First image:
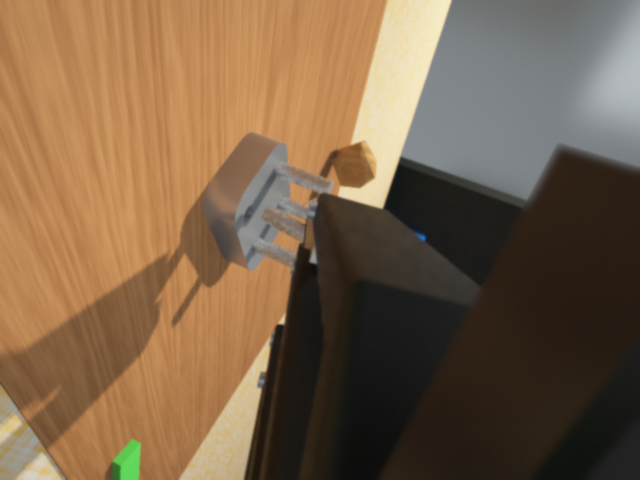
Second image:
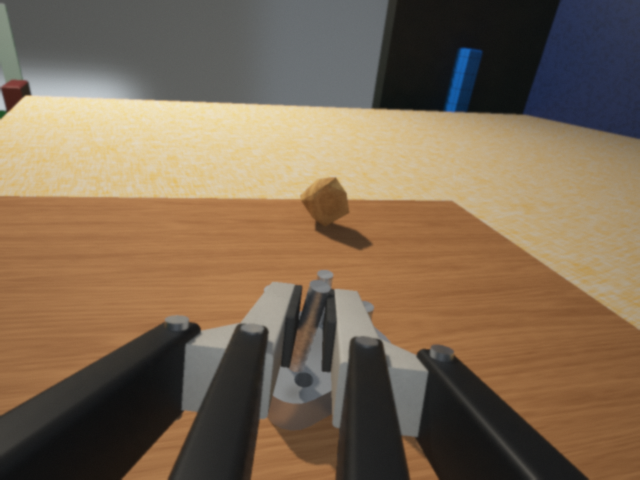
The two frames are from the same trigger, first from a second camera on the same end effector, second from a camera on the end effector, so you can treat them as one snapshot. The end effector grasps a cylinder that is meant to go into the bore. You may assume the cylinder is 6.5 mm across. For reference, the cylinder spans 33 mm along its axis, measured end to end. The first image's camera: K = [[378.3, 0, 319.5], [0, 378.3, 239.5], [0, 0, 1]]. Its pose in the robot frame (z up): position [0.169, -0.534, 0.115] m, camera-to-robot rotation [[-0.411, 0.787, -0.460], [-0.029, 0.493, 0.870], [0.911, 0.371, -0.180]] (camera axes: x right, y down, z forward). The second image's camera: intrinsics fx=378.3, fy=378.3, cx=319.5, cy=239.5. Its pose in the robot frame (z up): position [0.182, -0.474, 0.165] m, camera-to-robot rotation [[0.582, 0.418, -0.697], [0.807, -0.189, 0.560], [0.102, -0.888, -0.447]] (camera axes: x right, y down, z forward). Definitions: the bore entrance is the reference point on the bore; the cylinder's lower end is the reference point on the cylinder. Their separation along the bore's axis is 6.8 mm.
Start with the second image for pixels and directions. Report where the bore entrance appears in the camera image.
(303, 379)

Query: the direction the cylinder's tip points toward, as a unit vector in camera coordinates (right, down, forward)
[-0.25, 0.86, 0.44]

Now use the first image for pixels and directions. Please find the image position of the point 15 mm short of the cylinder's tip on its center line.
(300, 232)

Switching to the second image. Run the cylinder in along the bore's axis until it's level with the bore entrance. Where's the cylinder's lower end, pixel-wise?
(294, 379)

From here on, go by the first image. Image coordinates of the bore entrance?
(248, 213)

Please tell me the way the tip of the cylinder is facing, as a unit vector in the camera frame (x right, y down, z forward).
[-0.86, -0.50, 0.12]

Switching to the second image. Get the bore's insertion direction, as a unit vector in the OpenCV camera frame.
[-0.10, 0.89, 0.45]

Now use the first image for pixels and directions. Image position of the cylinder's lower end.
(266, 212)

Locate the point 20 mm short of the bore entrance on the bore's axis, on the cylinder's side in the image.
(296, 232)

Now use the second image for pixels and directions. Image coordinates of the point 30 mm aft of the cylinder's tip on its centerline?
(317, 294)

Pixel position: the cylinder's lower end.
(296, 364)

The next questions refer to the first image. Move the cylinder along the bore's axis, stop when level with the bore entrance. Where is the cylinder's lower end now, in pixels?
(250, 205)

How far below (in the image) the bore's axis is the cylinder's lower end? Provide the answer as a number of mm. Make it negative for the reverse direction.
-2.9

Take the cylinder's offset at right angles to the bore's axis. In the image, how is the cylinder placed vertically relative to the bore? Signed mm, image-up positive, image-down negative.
+2.9 mm
